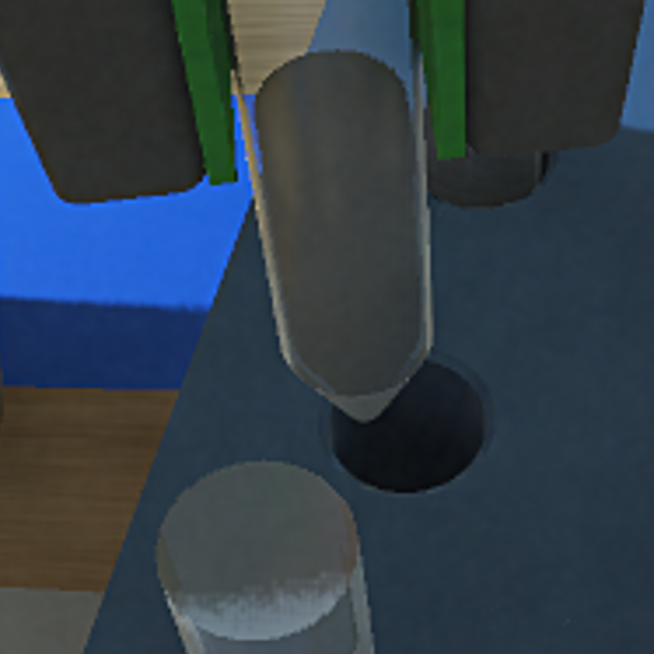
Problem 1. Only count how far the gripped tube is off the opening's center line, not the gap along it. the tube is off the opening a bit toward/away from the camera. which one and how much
toward, 2.5 mm

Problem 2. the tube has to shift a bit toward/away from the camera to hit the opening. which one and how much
away, 2.5 mm

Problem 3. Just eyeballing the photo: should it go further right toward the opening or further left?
It should go further right.

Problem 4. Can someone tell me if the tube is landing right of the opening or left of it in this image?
It's landing left of it.
